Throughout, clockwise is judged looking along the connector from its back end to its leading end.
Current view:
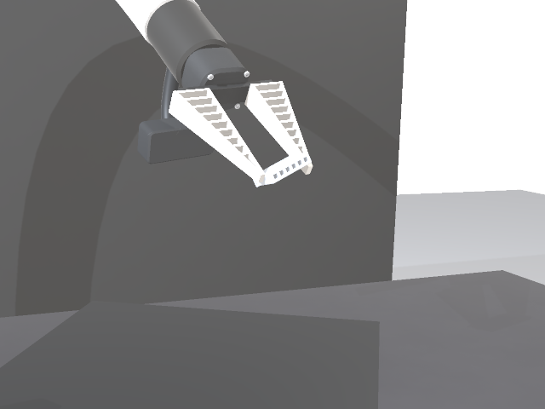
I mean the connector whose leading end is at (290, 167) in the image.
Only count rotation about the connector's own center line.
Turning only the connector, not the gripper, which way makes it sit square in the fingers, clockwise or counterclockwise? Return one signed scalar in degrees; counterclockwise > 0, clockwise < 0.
16
